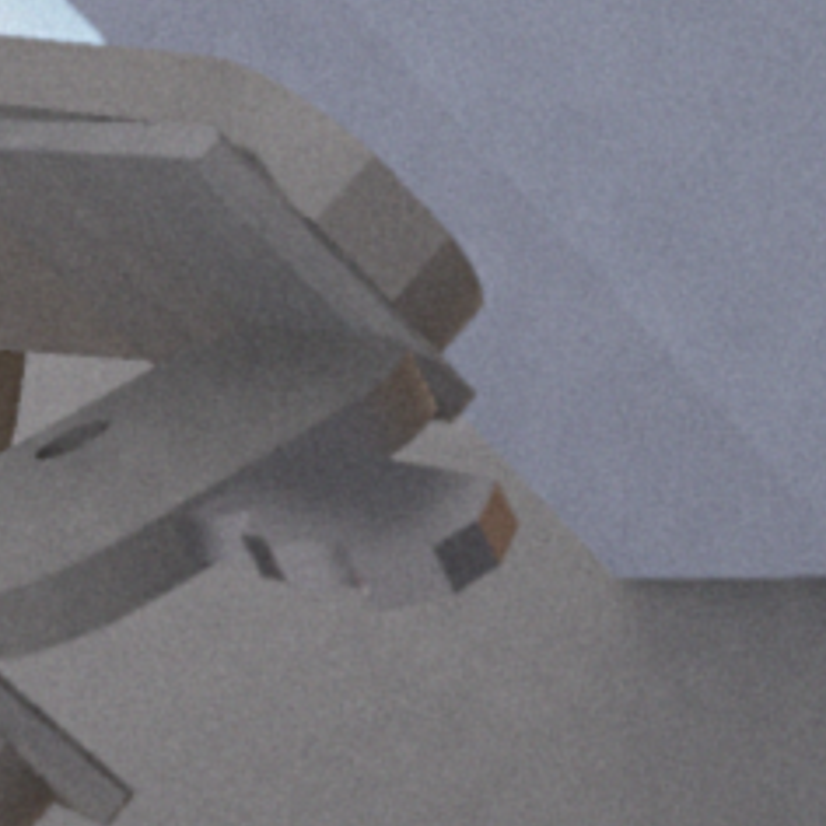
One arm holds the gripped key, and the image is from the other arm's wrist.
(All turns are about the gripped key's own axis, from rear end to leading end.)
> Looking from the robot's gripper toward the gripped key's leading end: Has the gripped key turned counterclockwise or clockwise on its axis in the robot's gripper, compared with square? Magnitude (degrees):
19° counterclockwise
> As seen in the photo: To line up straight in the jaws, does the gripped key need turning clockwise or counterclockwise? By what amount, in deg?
19° counterclockwise
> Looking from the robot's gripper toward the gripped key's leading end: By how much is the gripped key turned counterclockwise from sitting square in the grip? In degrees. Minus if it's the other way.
19
